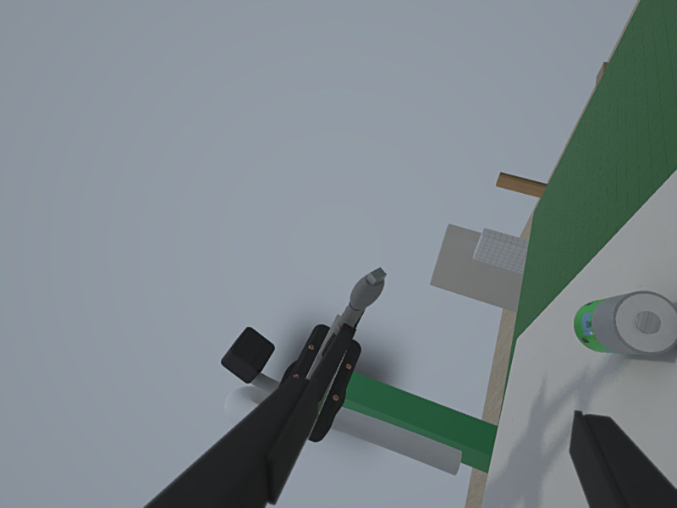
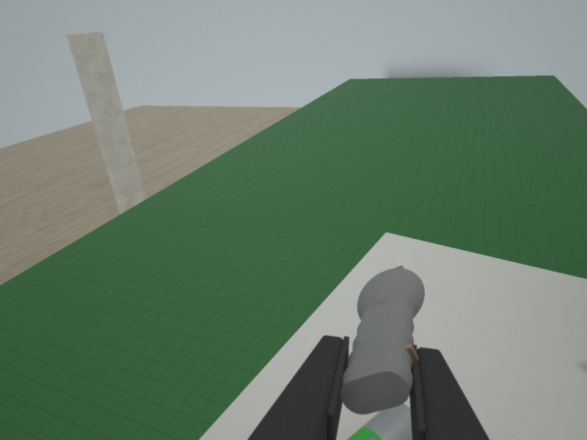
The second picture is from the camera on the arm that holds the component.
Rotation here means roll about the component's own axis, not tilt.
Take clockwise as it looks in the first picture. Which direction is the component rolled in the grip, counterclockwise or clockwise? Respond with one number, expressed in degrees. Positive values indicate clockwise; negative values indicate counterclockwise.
+29.1
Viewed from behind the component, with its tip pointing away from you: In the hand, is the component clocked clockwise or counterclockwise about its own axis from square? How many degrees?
29.1° counterclockwise
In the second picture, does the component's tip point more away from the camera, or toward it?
away
